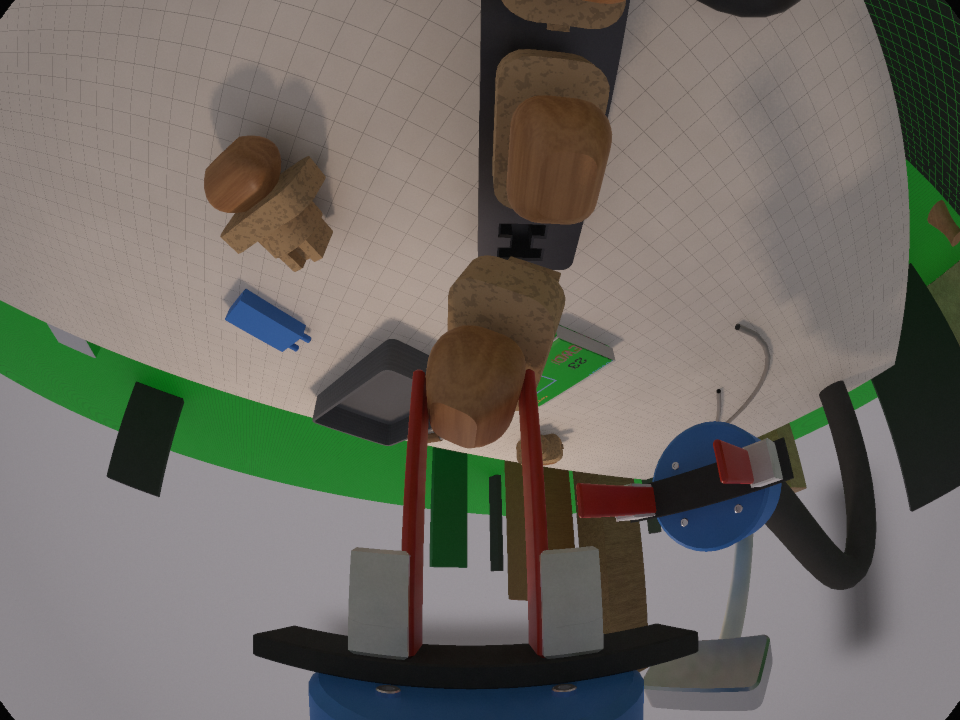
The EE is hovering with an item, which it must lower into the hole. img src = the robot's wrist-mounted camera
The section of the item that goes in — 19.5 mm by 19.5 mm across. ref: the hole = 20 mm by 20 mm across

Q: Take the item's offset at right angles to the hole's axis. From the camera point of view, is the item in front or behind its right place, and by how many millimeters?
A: In front, 7.5 mm
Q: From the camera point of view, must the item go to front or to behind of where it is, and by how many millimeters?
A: To behind, 7.5 mm
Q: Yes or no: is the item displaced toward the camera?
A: Yes
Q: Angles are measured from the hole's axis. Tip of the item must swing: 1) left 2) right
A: 1
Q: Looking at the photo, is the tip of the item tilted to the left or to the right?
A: To the right.
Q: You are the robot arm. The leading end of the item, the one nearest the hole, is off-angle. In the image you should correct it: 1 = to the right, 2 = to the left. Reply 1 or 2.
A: 2
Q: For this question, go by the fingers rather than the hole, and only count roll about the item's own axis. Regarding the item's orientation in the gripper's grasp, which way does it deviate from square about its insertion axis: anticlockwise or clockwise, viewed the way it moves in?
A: Clockwise
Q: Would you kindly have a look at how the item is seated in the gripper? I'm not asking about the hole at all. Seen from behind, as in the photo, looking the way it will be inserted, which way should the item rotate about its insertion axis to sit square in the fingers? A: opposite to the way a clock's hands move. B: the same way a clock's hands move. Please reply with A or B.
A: A
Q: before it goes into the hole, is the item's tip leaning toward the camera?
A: no
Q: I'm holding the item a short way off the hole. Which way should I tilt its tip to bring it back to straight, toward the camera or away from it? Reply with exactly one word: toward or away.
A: toward
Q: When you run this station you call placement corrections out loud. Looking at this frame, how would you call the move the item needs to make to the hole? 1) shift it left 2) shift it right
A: 1
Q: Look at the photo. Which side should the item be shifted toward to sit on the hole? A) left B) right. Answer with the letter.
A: A
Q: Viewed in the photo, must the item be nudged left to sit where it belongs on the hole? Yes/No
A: Yes
